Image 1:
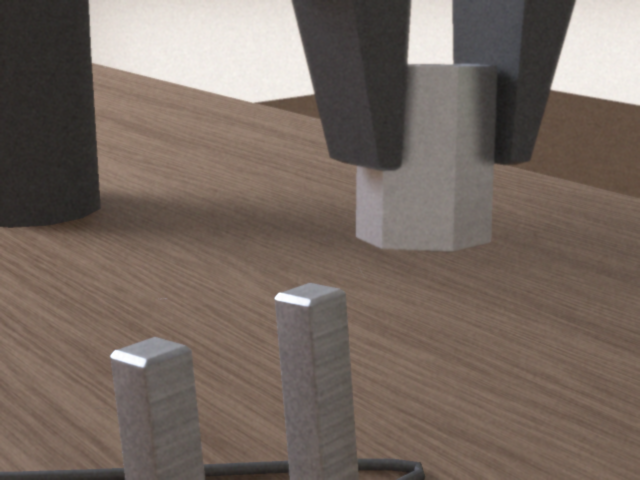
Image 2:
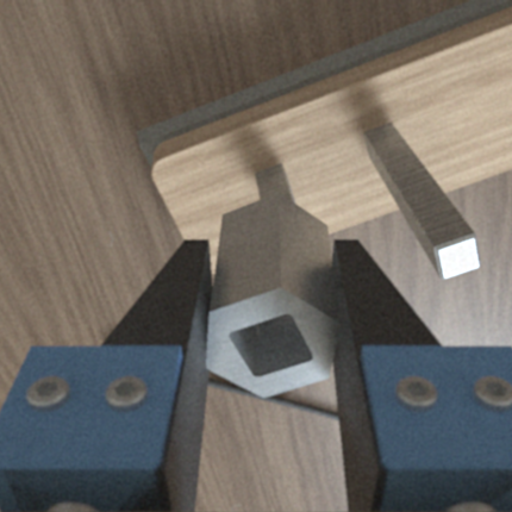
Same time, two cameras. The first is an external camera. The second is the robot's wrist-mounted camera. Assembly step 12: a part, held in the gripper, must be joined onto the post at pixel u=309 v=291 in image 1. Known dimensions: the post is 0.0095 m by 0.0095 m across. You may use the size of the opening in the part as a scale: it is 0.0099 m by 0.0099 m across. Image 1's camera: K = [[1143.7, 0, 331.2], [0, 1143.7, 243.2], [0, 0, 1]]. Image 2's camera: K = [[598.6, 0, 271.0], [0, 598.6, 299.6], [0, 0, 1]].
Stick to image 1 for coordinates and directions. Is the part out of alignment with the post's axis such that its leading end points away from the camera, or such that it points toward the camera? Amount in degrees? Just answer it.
toward, 4°

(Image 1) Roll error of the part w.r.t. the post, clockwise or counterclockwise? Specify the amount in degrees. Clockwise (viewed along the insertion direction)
counterclockwise, 4°

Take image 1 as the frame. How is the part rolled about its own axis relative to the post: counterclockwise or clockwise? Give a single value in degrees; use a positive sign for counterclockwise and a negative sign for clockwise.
4
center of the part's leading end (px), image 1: (422, 241)
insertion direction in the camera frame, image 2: [-0.10, -0.59, 0.80]
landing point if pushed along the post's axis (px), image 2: (265, 212)
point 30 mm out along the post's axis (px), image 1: (297, 125)
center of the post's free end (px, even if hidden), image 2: (304, 311)

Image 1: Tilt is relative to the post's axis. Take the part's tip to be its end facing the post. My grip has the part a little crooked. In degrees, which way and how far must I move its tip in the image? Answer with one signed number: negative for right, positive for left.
-4°

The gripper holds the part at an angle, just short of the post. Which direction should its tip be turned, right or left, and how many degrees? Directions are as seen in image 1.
Right, 4 degrees
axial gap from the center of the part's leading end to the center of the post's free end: 12.5 mm

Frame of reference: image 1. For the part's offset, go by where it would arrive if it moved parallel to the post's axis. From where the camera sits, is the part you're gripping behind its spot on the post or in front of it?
In front

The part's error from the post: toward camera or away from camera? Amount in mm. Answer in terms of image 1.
Toward camera, 18.5 mm.
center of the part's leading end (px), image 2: (271, 244)
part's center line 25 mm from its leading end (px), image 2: (271, 333)
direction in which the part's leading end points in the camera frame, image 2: [0.00, -0.61, 0.79]
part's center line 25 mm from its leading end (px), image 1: (426, 84)
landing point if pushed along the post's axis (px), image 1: (426, 315)
